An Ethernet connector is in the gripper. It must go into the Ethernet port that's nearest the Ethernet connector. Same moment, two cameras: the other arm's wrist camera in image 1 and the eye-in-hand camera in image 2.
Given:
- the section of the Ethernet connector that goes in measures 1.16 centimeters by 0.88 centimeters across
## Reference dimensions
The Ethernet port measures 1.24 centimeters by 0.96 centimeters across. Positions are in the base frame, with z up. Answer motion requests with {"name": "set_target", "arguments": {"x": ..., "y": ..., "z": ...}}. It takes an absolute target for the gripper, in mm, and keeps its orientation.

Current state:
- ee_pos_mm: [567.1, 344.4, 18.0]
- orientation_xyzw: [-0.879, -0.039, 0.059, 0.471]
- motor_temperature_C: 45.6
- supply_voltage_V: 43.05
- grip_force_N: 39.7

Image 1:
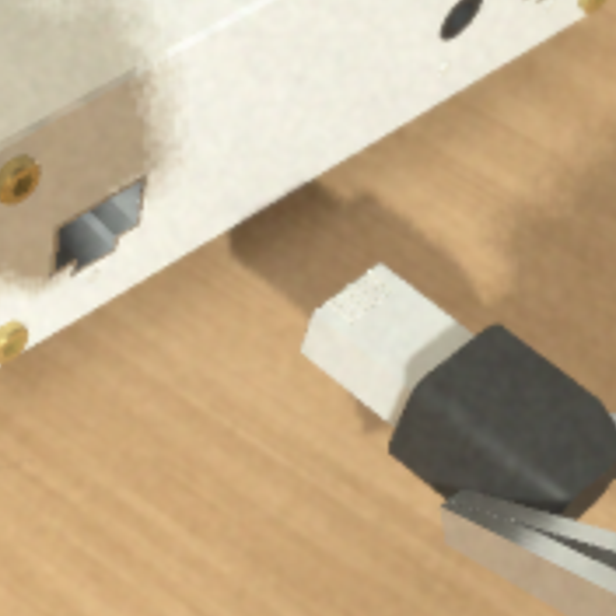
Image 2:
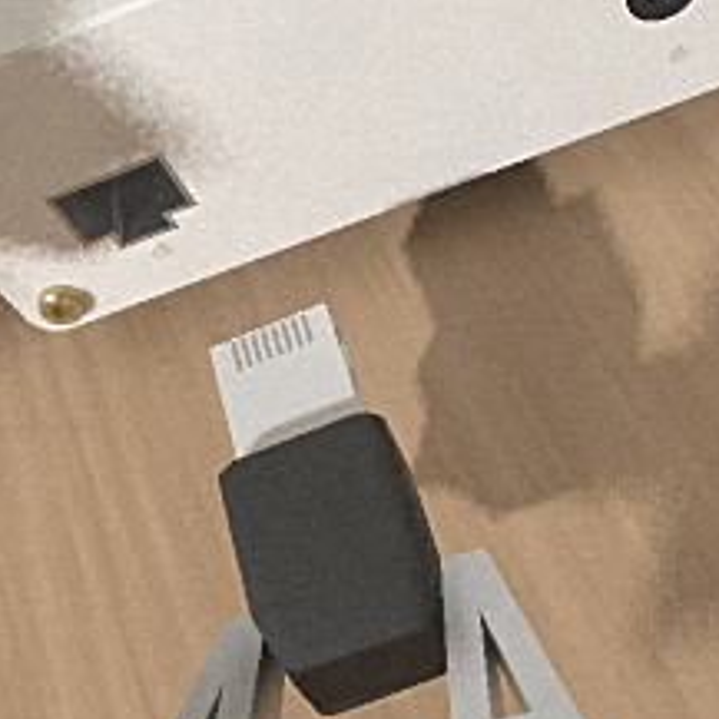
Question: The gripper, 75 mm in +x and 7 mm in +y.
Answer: {"name": "set_target", "arguments": {"x": 642.1, "y": 351.4, "z": 18.0}}
